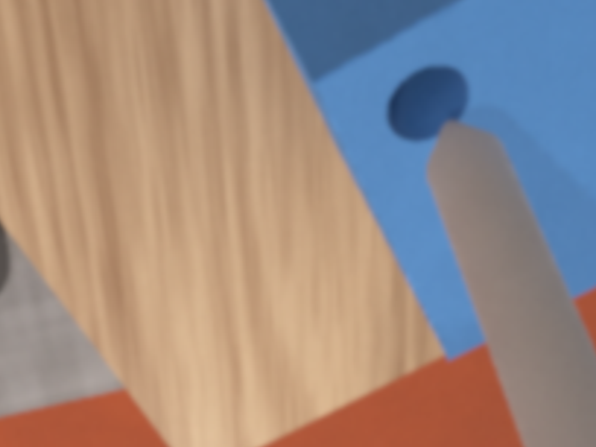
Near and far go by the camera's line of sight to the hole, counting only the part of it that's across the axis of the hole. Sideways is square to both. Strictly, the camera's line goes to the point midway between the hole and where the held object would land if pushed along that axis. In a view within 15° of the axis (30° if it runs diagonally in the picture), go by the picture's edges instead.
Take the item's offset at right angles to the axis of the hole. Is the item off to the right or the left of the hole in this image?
The right
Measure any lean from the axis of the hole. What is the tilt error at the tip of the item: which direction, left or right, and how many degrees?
Right, 5°
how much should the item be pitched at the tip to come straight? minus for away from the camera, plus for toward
+6°
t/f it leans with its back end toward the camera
true
